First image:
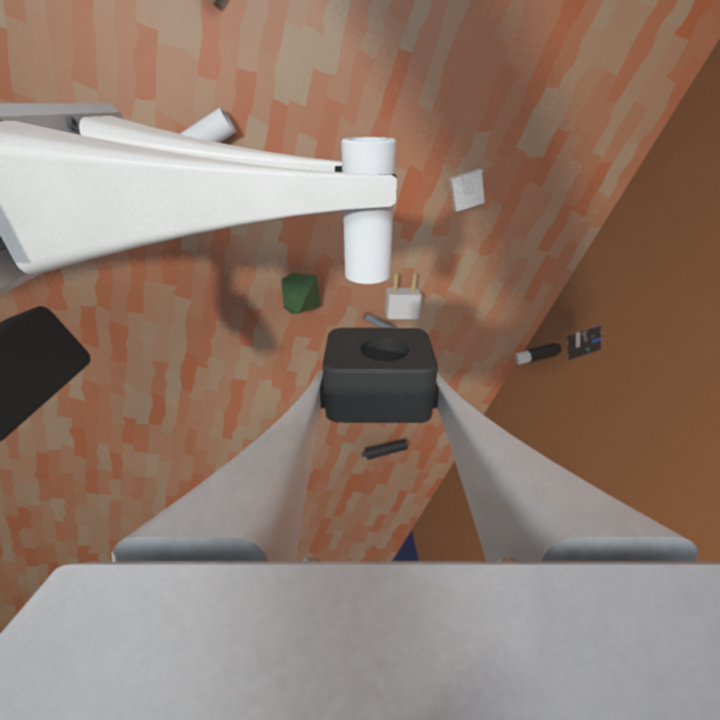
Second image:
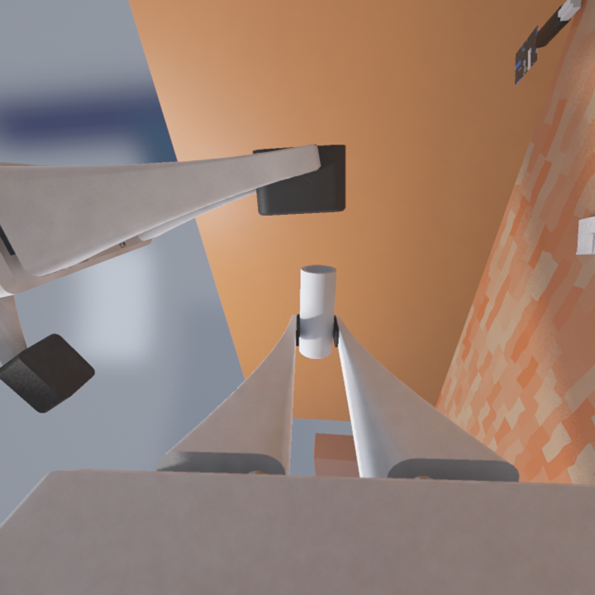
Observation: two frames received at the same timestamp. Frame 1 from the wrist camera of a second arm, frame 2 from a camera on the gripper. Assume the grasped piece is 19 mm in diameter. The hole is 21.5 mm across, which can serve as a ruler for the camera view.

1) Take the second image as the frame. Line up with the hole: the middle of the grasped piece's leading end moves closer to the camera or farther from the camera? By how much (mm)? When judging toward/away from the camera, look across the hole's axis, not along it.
Farther, 7.7 mm
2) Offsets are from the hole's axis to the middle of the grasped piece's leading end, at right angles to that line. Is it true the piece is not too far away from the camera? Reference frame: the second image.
Yes
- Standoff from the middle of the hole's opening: 30.3 mm
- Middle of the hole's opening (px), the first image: x=384, y=348
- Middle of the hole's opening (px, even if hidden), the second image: x=298, y=209
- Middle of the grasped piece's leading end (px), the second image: x=318, y=269
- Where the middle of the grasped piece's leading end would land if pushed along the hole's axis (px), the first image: x=367, y=338
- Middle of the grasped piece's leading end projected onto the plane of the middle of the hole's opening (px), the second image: x=317, y=210
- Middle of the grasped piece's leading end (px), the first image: x=367, y=274
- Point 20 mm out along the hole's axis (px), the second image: x=299, y=248
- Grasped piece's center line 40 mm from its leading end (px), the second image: x=316, y=336
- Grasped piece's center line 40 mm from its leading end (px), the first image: x=368, y=168
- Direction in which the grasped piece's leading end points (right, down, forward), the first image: [0.00, 0.82, 0.57]
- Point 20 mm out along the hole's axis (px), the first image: x=386, y=306
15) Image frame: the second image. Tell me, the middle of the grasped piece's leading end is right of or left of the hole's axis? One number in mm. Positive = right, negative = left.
+9.7
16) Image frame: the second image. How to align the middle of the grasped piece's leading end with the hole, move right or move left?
Left
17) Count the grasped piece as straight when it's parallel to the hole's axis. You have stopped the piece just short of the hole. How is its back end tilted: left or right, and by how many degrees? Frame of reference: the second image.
Left, 4°
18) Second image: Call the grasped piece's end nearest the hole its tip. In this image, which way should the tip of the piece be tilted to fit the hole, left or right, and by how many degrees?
Left, 4 degrees
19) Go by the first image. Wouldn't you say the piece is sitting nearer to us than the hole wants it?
No
